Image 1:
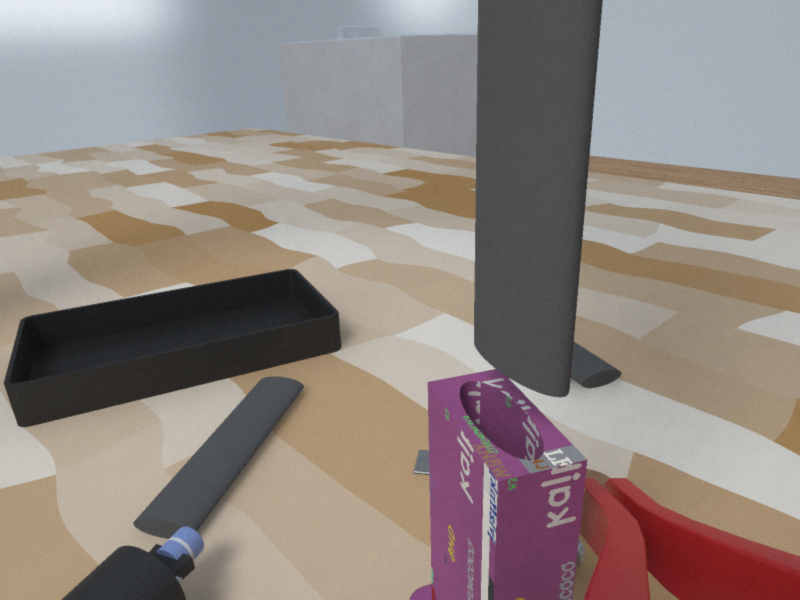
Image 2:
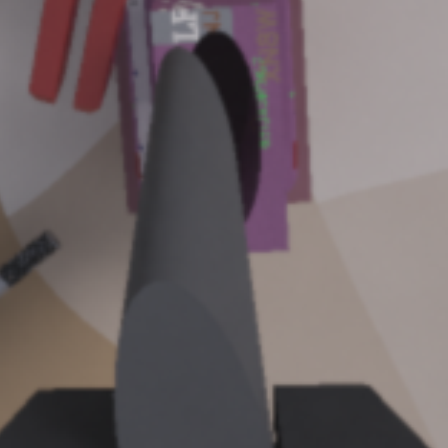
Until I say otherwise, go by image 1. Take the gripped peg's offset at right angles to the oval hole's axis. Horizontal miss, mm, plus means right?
3.1 mm
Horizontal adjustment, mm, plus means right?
-3.1 mm
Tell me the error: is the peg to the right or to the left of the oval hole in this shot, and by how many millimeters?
To the right, 3.1 millimeters
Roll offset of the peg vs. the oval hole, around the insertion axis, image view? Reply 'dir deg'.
ccw 8
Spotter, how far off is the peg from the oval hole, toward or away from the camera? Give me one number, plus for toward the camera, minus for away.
-1.2 mm
